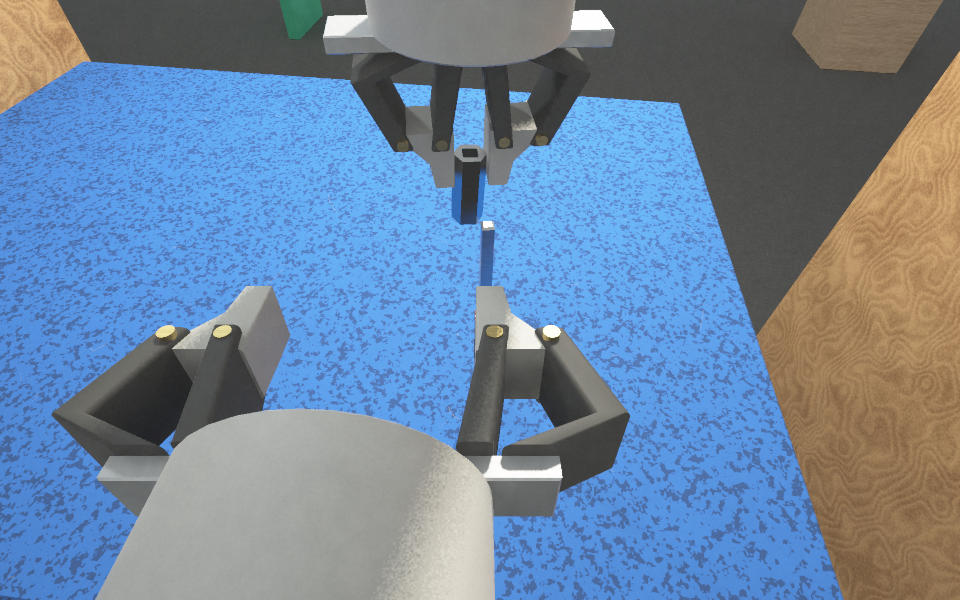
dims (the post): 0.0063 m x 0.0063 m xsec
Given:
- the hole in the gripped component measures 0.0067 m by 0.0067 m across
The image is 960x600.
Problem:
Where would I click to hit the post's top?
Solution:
[487, 224]

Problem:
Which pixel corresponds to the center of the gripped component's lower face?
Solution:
[466, 216]

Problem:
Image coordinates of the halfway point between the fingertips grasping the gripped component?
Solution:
[469, 171]

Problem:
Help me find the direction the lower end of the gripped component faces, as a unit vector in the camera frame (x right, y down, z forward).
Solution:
[-0.06, 0.65, 0.76]

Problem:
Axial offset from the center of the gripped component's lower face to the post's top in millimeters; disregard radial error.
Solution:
1.2 mm

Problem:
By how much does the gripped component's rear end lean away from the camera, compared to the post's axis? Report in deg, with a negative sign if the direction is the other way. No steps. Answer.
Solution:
-1

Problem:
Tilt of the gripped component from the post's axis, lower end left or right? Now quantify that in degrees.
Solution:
2 degrees left

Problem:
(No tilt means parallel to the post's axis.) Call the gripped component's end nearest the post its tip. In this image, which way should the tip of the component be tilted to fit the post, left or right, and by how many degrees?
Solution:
Right, 2 degrees

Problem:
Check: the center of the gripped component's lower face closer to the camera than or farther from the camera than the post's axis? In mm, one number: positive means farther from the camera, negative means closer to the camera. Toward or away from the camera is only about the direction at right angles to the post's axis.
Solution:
4.4

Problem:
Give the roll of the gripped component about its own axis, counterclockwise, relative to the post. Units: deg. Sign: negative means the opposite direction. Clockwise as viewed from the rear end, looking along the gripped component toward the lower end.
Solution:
1
